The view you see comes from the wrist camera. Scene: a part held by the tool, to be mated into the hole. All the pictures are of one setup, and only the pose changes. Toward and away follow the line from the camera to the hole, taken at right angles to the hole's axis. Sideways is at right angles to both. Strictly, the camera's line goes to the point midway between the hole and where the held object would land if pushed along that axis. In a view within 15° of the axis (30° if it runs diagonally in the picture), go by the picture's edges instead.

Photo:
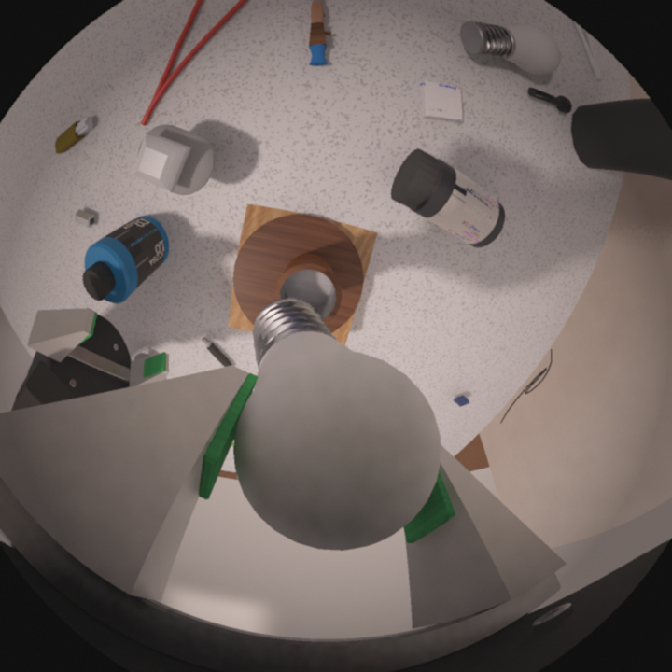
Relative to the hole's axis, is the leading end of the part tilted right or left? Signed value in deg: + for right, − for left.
-16
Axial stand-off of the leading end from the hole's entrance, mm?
Unclear from nearly end-on: probably 26 to 38 mm. A look from the side would help.

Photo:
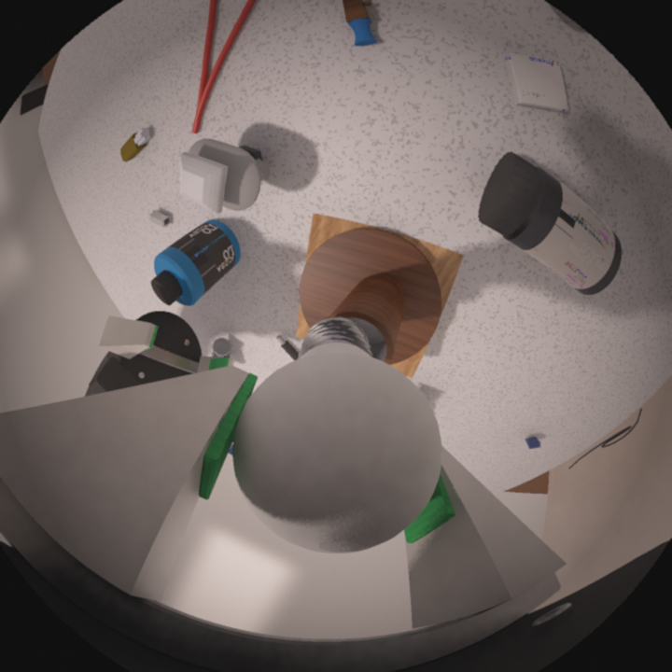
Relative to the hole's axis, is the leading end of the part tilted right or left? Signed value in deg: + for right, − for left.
-14
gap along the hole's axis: 6.9 mm

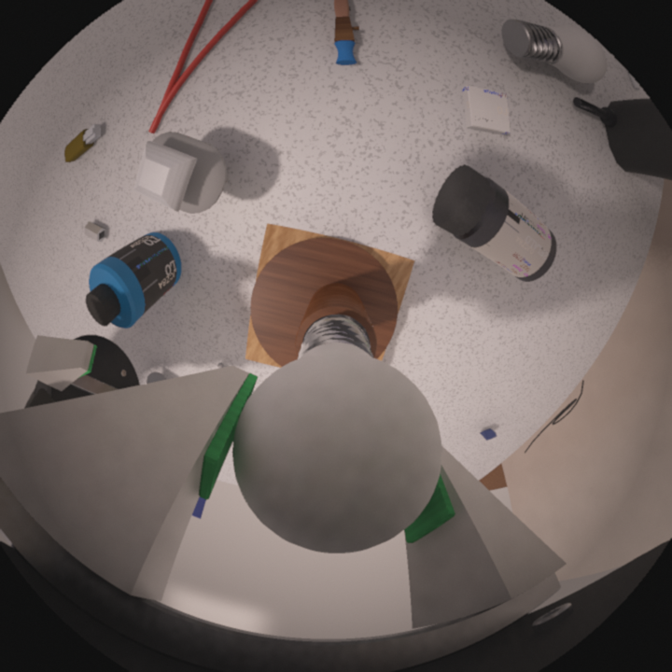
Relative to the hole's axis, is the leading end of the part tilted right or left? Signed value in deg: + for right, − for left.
0
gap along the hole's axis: 0.2 mm

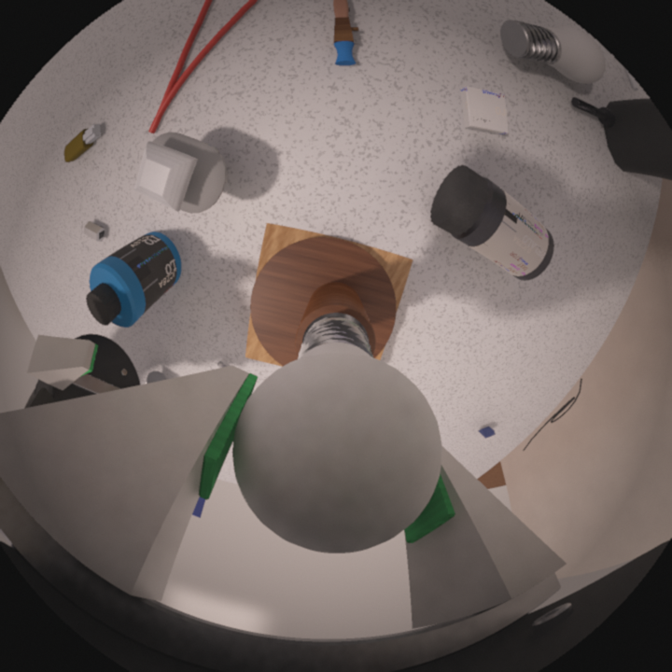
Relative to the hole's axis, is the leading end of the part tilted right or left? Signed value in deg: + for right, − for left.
0
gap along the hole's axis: 1.9 mm

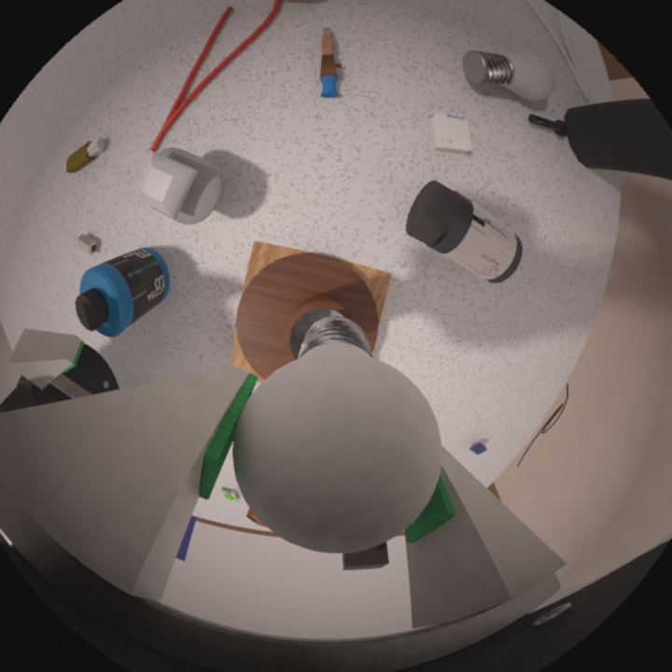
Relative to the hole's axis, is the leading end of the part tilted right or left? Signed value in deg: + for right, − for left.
+5
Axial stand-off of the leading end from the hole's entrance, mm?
Unclear from nearly end-on: probably 3 to 14 mm. A look from the side would help.

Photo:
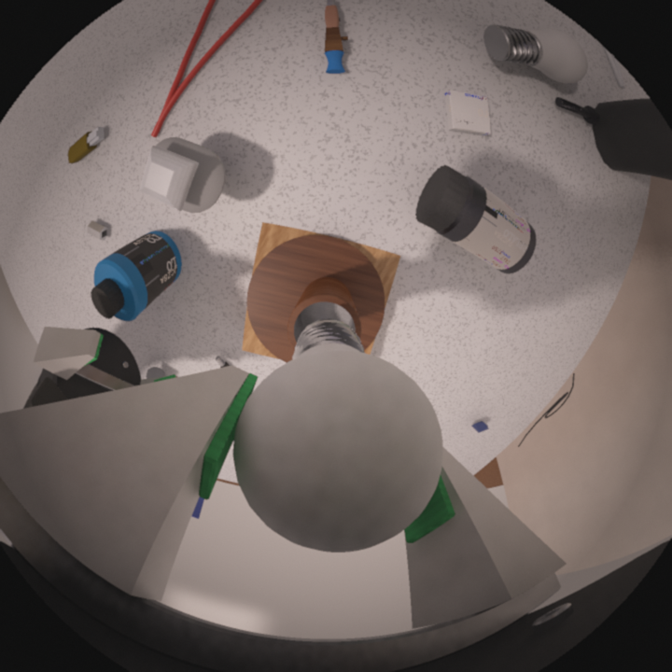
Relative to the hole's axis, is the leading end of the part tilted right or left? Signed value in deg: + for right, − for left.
-2
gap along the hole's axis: 11.6 mm

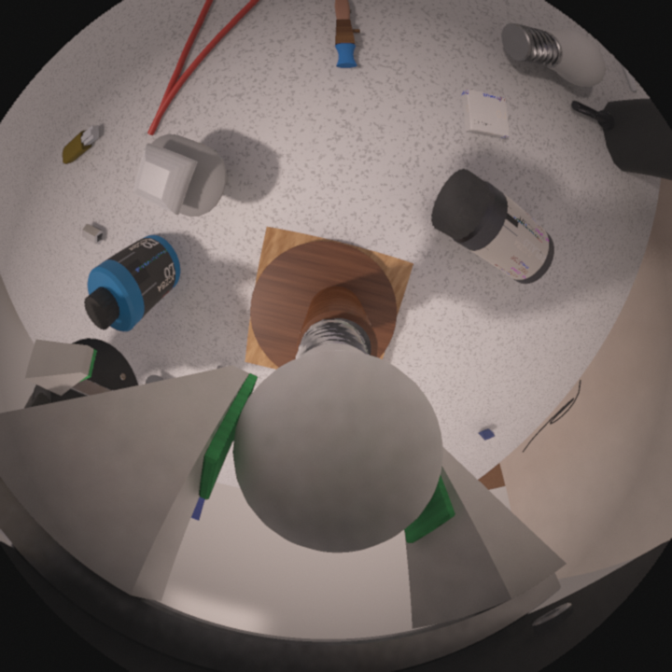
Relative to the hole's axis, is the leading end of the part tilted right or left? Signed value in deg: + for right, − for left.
-1
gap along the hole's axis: 0.4 mm

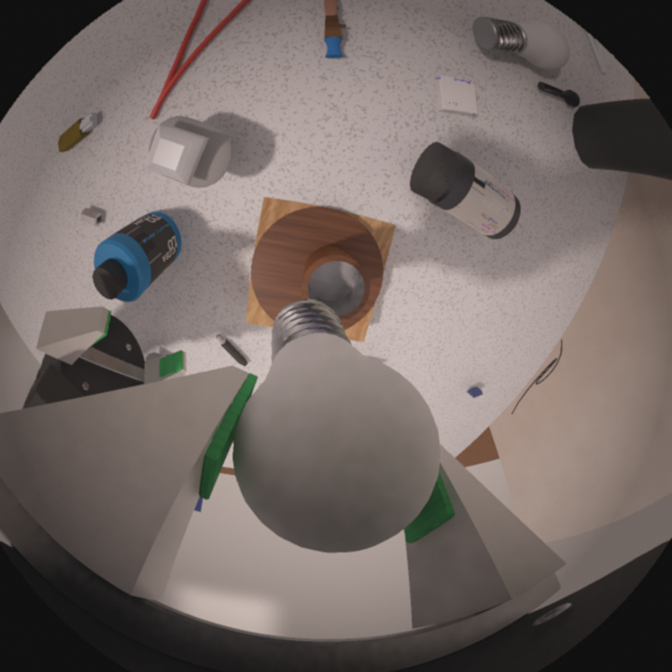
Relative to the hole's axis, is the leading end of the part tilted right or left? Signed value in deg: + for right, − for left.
-6
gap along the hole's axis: 26.0 mm
